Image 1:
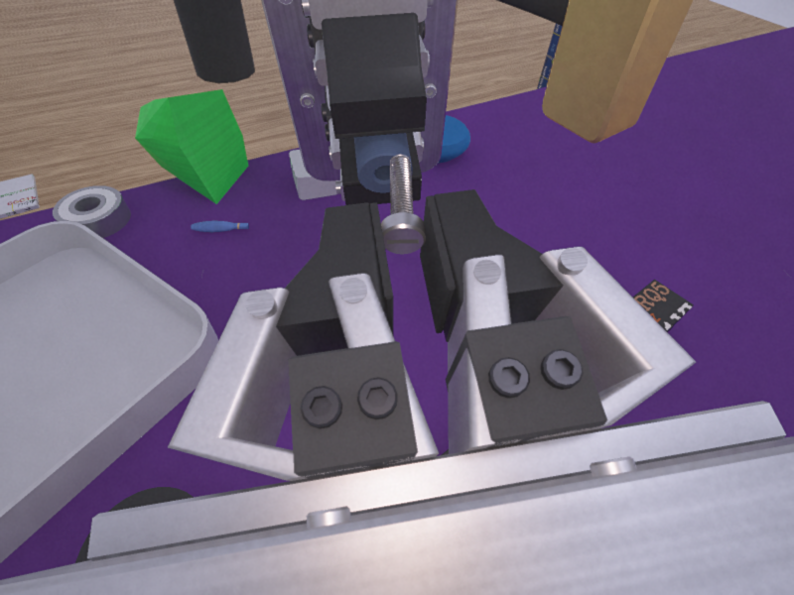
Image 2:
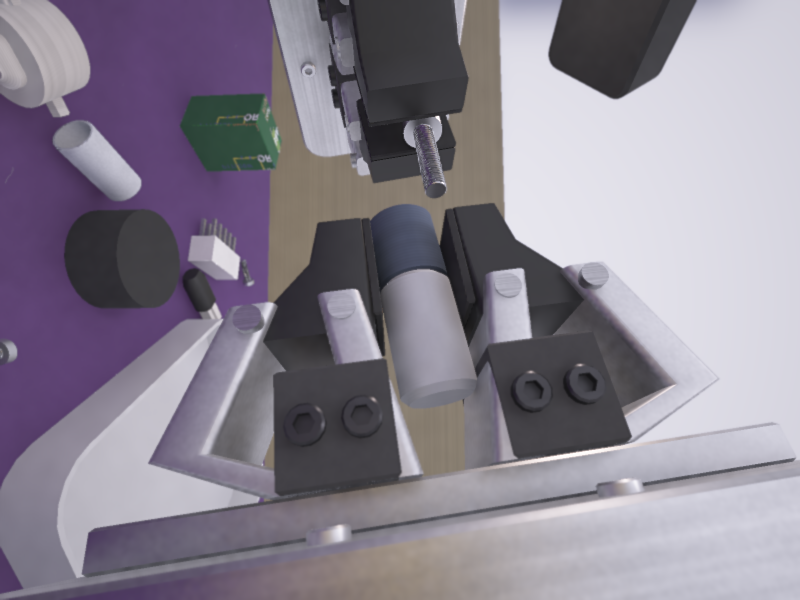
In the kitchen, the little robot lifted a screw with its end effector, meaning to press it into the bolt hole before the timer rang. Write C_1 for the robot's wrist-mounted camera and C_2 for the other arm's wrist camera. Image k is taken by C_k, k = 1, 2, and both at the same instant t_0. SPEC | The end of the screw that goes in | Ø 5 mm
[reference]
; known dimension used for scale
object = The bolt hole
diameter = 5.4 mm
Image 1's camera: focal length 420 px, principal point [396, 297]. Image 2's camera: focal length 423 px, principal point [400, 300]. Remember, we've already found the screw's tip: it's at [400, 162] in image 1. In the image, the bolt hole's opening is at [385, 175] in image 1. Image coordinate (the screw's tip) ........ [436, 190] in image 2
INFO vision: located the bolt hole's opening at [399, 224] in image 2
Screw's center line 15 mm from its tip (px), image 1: [401, 209]
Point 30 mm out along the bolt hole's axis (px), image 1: [399, 274]
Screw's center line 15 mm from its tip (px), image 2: [426, 146]
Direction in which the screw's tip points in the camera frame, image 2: [0.11, 0.84, -0.53]
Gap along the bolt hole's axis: 5.1 mm
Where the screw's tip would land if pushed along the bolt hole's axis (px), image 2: [441, 208]
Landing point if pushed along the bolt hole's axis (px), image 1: [397, 146]
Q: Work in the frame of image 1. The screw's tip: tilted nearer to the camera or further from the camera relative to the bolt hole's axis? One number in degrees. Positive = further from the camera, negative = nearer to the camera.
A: 5
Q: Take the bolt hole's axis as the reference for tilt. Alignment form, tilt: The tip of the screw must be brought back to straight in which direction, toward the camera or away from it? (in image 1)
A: The tip must be brought back 5° toward the camera.
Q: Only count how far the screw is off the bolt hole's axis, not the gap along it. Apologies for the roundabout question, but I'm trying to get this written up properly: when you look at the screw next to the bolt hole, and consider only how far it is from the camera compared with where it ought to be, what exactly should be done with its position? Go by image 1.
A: Move it farther from the camera
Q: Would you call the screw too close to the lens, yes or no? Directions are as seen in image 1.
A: Yes
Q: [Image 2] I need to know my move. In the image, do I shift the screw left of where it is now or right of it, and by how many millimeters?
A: Left of it, 9.7 mm
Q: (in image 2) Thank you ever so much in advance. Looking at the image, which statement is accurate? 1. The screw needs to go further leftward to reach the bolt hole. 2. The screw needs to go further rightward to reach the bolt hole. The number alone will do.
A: 1
